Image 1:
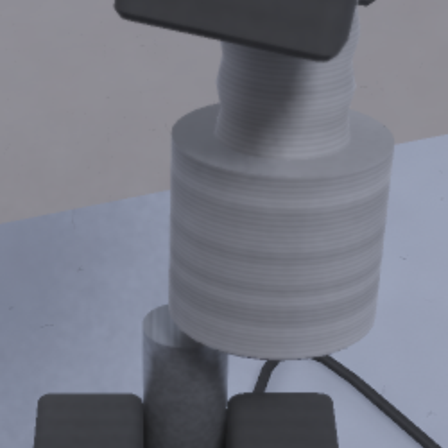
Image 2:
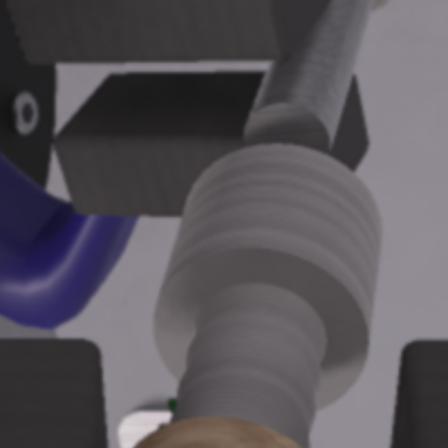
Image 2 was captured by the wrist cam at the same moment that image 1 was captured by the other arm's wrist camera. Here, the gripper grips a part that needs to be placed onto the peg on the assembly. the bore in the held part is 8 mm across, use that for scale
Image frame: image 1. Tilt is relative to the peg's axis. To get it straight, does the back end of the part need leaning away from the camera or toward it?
Toward the camera

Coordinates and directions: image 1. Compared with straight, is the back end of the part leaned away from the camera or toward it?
Away from the camera

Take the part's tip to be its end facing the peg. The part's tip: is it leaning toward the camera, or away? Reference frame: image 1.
toward

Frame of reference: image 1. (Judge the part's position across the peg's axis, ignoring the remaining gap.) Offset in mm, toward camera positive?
1 mm

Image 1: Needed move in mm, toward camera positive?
-1 mm

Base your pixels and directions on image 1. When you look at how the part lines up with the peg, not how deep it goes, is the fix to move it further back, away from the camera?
Yes

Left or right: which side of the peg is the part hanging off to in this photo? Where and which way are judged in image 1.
right
